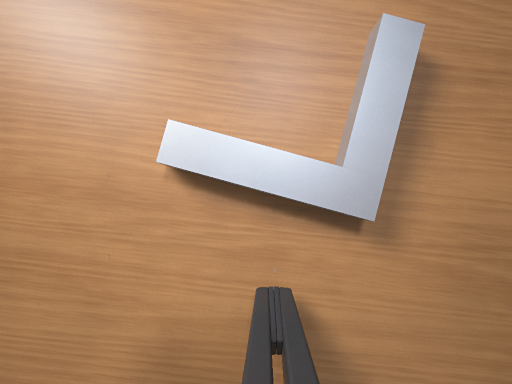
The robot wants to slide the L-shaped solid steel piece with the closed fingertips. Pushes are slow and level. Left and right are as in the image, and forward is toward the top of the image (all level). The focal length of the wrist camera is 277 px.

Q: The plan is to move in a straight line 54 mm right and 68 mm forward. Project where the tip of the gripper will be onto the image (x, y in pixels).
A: [379, 157]

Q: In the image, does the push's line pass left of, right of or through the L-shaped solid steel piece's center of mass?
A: Right of it

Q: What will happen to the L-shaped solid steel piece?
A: It slides, and turns counterclockwise by about 25° (seen from above).

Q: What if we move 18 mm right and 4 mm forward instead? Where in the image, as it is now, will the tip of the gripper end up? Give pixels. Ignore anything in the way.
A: [310, 284]

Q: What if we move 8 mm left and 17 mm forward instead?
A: [256, 259]
